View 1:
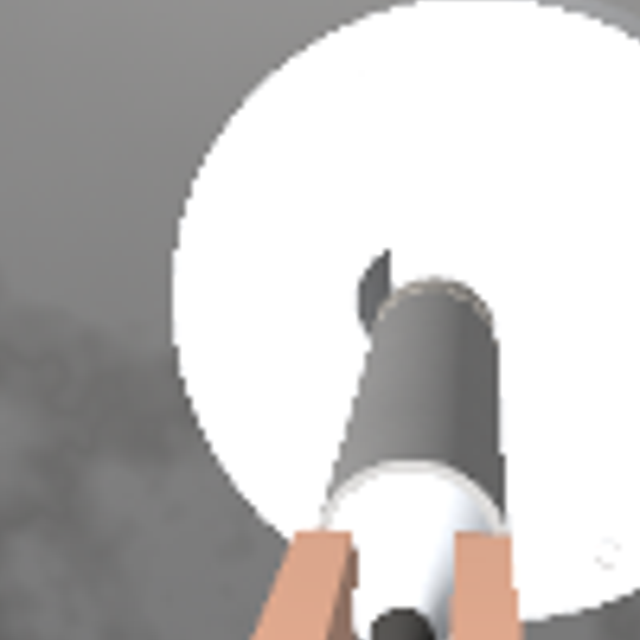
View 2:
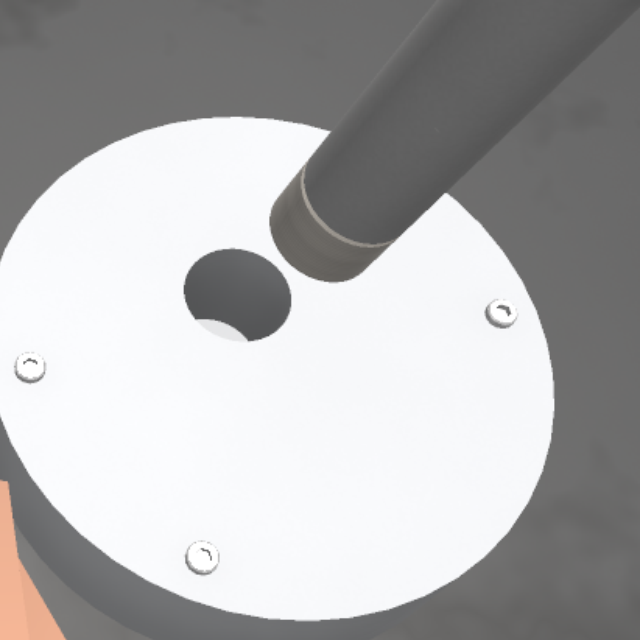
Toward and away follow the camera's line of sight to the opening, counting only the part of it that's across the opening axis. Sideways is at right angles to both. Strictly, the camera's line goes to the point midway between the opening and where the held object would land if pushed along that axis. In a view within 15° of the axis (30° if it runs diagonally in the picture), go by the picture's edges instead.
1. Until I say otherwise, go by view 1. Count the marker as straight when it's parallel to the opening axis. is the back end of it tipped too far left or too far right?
right
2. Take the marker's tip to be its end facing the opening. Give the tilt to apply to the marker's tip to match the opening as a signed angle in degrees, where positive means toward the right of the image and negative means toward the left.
+9°
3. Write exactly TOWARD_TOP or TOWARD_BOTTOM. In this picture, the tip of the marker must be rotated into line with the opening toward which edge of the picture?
TOWARD_TOP
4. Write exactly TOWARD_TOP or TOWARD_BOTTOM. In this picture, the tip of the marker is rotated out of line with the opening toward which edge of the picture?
TOWARD_BOTTOM
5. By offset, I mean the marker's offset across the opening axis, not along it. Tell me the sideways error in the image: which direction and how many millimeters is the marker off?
Right, 9 mm
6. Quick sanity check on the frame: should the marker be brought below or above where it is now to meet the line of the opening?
Below
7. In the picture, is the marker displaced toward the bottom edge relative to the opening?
No
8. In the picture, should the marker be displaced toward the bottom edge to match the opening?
Yes
